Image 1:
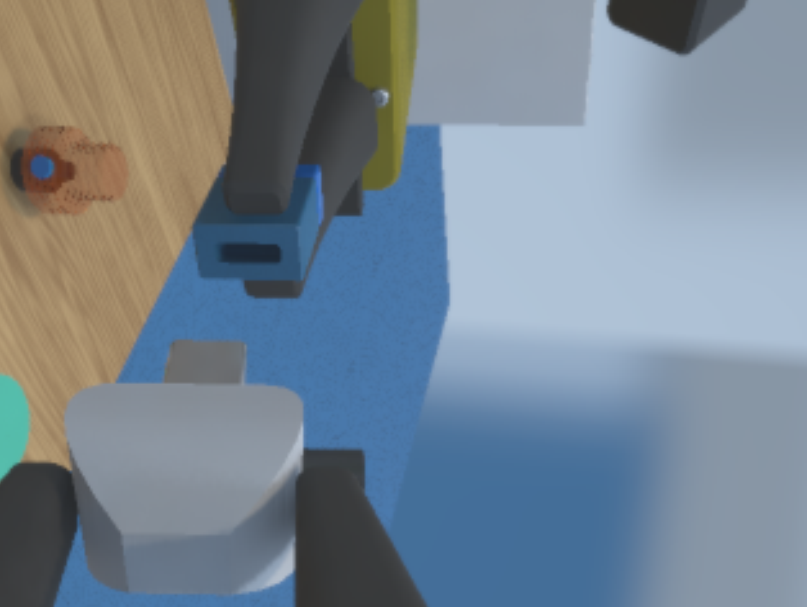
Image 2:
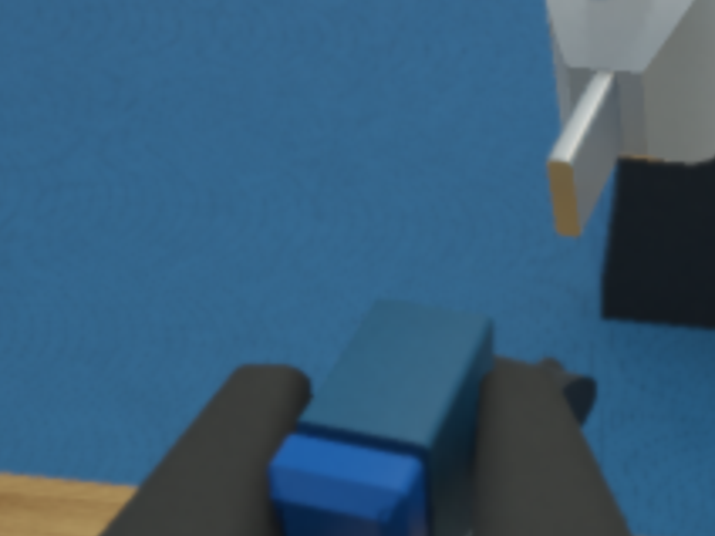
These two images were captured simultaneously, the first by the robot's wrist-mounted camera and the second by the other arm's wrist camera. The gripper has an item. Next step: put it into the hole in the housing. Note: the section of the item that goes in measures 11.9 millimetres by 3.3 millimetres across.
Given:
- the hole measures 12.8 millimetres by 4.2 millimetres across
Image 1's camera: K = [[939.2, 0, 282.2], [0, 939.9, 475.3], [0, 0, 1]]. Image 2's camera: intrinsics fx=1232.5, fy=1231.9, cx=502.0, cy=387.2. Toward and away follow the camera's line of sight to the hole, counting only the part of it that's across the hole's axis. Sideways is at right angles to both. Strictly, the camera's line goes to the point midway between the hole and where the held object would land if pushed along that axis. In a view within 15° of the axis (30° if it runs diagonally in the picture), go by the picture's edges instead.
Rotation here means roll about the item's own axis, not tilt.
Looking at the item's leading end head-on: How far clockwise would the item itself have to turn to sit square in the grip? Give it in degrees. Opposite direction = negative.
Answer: 0
